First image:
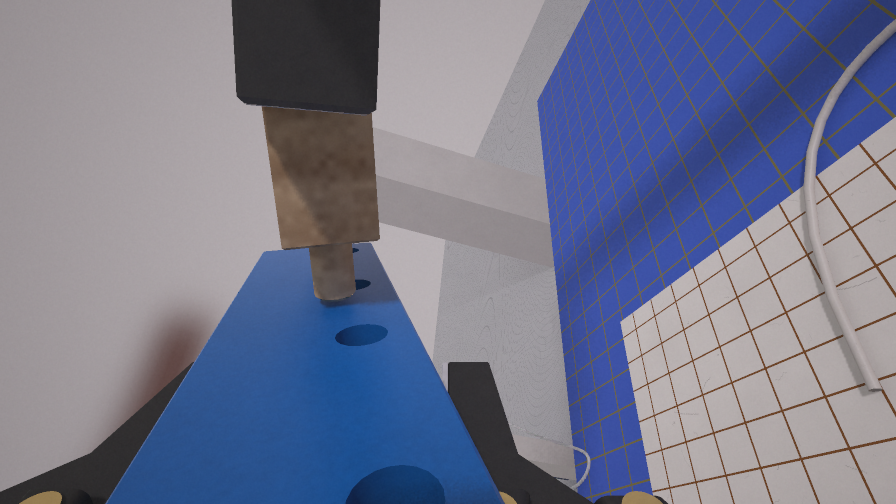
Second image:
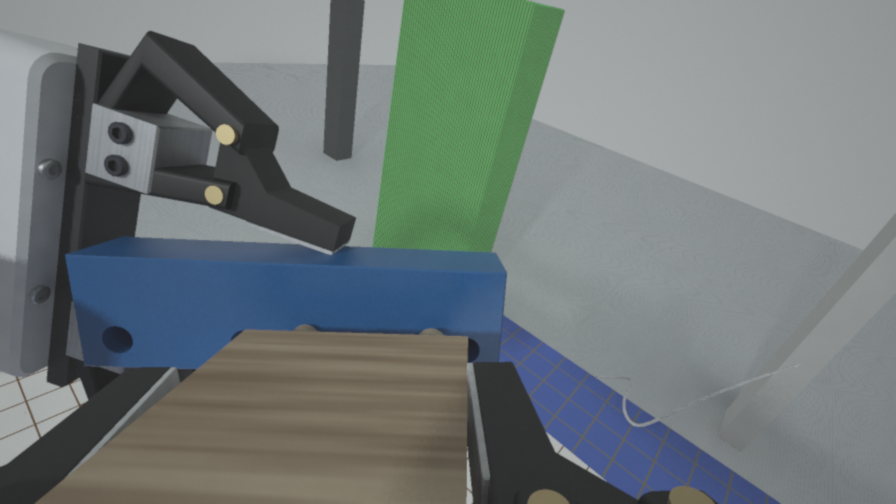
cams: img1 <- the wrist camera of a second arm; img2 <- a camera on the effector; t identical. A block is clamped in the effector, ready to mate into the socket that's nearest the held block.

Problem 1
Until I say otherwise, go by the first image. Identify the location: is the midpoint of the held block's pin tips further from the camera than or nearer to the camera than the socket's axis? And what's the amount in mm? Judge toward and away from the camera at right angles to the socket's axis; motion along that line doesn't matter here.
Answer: nearer, 8.6 mm
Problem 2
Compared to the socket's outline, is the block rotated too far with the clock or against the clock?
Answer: against
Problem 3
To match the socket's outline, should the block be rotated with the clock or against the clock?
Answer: with
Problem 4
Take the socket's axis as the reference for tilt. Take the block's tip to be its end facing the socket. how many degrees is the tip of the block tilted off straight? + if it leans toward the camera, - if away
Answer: -5°
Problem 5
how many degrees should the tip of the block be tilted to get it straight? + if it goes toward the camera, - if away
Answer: +5°
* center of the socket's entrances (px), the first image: (347, 265)
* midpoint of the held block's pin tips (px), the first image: (330, 266)
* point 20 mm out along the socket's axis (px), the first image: (339, 173)
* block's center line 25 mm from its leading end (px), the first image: (316, 136)
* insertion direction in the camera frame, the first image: [0.03, 0.97, 0.23]
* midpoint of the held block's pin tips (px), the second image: (368, 338)
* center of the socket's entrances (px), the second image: (405, 348)
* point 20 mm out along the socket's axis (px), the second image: (398, 395)
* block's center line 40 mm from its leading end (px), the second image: (307, 457)
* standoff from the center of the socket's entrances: 2.4 mm
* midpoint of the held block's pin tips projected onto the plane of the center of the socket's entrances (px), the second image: (370, 334)
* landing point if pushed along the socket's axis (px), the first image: (331, 277)
